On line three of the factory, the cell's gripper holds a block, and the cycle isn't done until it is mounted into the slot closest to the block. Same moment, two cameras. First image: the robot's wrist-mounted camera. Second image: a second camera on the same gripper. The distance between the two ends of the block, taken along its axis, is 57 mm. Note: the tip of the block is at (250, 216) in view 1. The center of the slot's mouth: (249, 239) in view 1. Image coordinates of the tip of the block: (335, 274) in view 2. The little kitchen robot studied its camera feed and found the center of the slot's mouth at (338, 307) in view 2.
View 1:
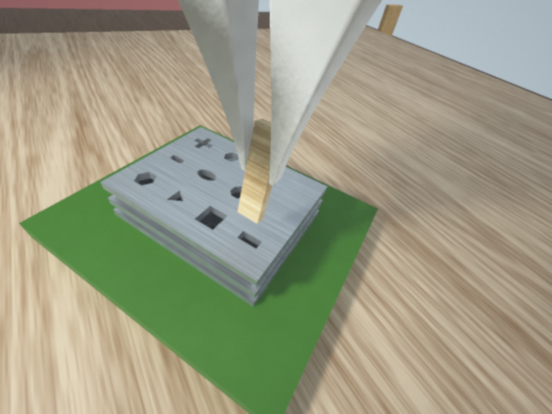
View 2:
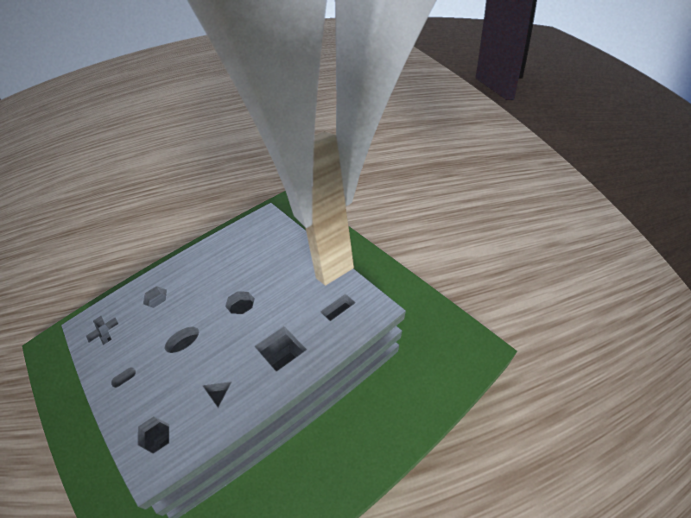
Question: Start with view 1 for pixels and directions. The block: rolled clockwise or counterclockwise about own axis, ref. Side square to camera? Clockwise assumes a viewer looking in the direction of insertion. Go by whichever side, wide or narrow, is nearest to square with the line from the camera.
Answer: Clockwise
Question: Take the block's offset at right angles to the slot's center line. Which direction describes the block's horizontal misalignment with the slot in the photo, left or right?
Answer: Left
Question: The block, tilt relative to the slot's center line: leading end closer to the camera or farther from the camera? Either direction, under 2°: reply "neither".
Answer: Closer
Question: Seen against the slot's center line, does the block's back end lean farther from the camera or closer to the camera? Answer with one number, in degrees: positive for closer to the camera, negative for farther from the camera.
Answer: -8.1
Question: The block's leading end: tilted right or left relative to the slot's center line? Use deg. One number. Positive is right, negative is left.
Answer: -6.1
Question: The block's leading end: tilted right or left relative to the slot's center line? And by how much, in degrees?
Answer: 6.1° left
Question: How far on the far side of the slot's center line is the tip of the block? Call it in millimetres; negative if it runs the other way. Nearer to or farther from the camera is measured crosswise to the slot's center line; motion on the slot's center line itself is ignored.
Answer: 0.4
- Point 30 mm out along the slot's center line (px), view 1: (252, 208)
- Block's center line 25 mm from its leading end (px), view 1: (258, 181)
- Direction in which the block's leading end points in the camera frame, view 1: [-0.23, 0.77, 0.60]
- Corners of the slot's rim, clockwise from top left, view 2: (319, 311), (345, 293), (356, 302), (330, 321)
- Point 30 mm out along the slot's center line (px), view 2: (336, 261)
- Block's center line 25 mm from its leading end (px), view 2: (326, 221)
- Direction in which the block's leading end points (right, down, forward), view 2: [0.11, 0.78, 0.61]
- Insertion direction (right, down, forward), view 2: [0.01, 0.69, 0.72]
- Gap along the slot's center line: 23.1 mm
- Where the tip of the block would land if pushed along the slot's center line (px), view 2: (336, 308)
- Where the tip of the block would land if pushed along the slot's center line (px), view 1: (248, 239)
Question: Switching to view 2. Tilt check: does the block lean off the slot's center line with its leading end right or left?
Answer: Right
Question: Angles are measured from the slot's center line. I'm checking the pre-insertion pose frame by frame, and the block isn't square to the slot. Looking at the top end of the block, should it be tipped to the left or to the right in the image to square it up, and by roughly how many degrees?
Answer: To the right, about 5.5°
